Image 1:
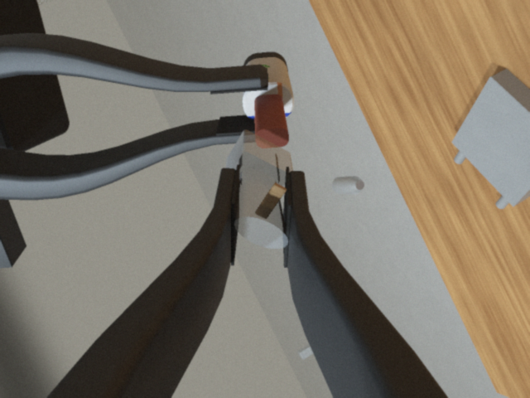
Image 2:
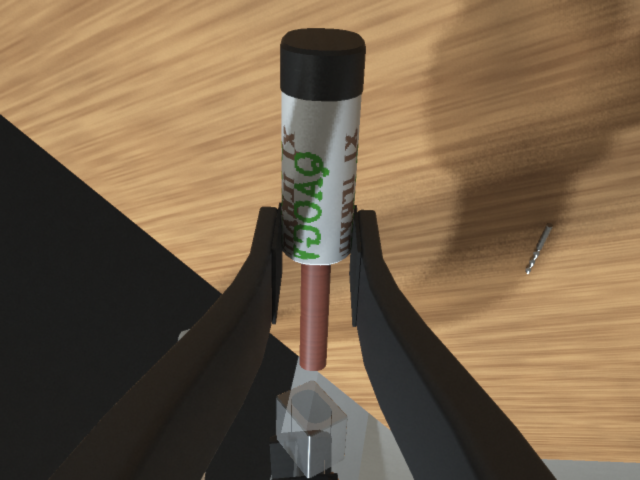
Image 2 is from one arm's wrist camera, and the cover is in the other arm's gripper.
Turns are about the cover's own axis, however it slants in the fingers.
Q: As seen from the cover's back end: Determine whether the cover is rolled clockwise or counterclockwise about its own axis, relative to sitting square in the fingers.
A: clockwise

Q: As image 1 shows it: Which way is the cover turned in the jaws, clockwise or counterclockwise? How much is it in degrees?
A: clockwise, 28 deg

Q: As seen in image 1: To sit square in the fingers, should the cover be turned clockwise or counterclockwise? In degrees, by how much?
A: counterclockwise, 28 deg
